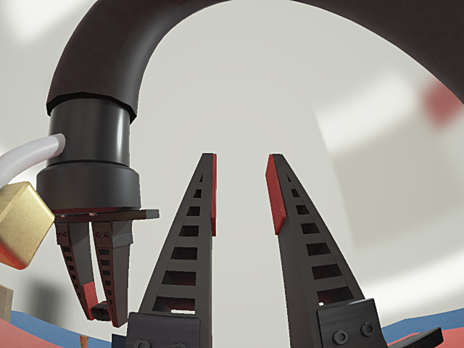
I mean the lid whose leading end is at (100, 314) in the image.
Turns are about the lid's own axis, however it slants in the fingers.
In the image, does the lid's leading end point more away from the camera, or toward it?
Toward
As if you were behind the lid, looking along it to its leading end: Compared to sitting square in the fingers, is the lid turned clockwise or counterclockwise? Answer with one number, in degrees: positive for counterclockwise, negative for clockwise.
-9
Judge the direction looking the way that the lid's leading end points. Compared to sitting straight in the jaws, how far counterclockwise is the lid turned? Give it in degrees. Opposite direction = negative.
-9
